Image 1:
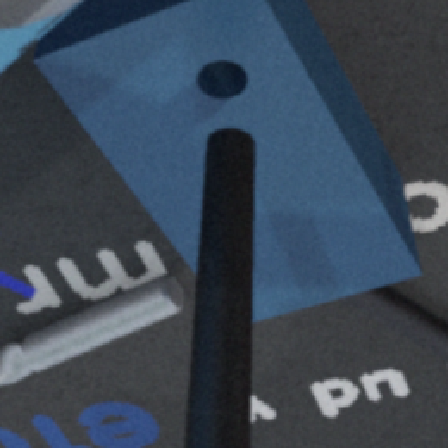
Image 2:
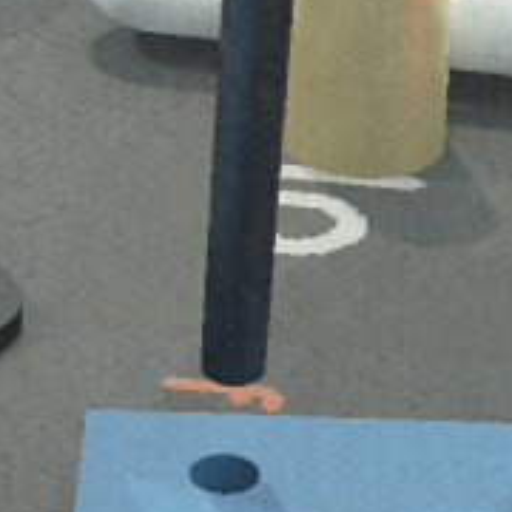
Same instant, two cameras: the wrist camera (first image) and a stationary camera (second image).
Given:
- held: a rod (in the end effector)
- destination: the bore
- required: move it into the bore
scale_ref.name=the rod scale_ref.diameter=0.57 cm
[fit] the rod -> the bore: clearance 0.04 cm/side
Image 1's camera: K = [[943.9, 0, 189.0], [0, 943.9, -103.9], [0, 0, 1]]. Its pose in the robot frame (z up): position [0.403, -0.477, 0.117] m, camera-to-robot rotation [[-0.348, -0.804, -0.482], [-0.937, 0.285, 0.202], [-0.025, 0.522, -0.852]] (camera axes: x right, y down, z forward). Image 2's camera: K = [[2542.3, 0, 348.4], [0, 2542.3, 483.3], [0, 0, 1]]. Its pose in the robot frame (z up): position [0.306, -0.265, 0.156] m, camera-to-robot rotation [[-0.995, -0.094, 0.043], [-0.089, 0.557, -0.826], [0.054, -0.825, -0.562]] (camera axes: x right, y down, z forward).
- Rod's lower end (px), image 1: [230, 142]
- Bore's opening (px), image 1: [222, 80]
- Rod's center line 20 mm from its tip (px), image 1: [223, 303]
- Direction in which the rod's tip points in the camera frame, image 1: [0.07, -0.57, 0.82]
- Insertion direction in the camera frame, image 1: [0.03, -0.52, 0.85]
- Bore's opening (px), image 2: [224, 473]
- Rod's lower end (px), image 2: [232, 370]
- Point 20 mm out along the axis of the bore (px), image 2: [230, 277]
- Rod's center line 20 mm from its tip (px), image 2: [246, 172]
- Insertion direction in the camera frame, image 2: [-0.05, 0.83, 0.56]
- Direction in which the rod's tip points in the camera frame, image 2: [-0.08, 0.79, 0.61]
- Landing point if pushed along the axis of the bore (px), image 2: [229, 468]
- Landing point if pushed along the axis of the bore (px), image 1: [229, 80]

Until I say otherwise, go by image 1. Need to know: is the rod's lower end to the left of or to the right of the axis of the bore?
Right

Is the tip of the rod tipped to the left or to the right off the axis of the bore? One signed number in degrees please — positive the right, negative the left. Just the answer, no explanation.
3

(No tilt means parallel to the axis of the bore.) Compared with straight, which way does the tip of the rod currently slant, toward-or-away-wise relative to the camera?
Toward the camera

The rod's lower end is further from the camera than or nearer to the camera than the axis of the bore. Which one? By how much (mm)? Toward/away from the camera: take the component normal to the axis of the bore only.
0 mm
